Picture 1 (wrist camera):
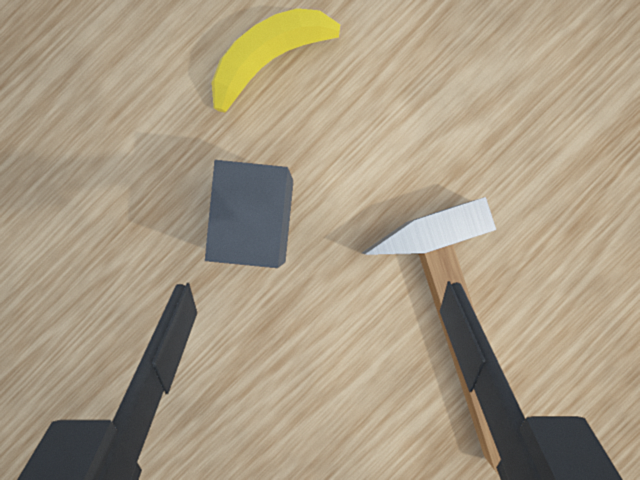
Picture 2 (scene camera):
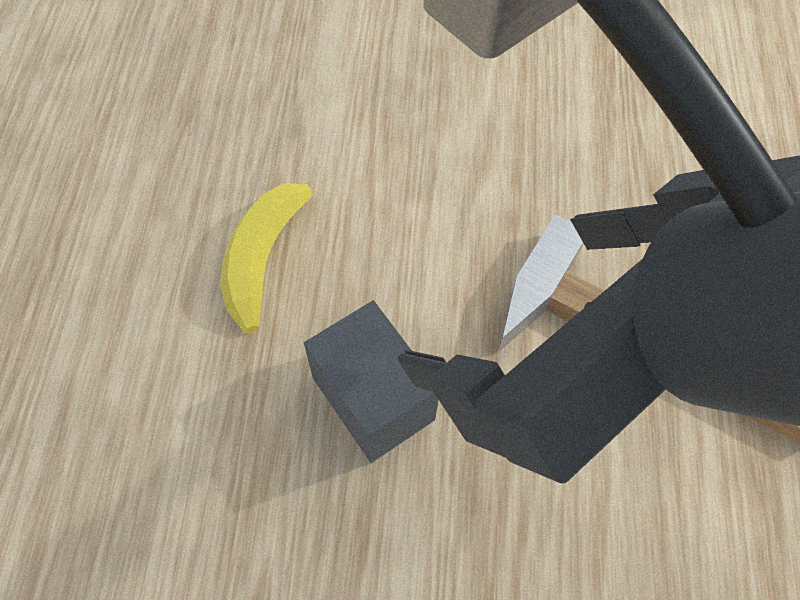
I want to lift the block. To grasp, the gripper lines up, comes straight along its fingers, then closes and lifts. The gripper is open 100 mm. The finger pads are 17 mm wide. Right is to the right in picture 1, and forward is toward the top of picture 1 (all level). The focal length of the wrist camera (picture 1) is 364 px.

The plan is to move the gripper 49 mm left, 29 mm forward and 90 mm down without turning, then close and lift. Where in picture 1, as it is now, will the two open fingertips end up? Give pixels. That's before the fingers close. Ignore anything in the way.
(165, 229) and (319, 229)

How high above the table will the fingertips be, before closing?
46 mm

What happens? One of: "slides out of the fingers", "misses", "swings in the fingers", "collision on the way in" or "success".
success

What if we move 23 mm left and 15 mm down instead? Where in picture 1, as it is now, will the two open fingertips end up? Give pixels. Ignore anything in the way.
(154, 292) and (380, 291)

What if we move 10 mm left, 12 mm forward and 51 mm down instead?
(208, 260) and (392, 259)

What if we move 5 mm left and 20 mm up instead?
(157, 307) and (447, 306)

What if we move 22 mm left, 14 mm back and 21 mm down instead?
(162, 320) and (379, 318)
